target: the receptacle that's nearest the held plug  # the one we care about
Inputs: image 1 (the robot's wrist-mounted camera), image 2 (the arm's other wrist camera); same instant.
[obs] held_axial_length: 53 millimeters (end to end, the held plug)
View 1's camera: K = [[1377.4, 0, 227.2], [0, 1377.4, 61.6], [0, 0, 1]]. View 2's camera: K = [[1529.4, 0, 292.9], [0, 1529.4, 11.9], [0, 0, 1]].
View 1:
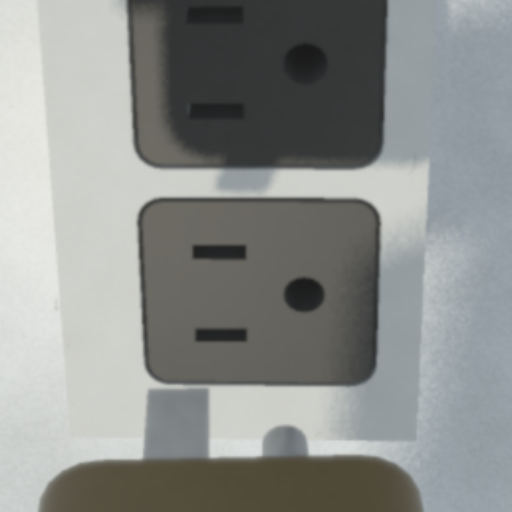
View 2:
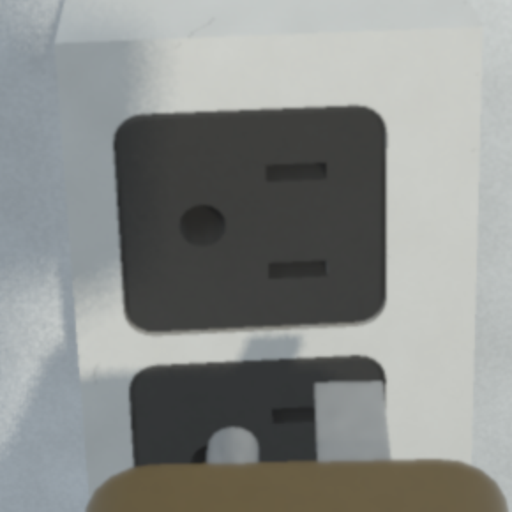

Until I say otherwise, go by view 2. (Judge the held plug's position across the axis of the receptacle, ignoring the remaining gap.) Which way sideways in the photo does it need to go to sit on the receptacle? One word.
left
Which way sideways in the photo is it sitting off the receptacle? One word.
right
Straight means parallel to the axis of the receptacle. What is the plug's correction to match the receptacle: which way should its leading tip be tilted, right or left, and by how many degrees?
Left, 3 degrees
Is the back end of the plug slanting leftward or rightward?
It slants leftward.
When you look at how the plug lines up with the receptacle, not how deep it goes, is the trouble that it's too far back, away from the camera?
Yes
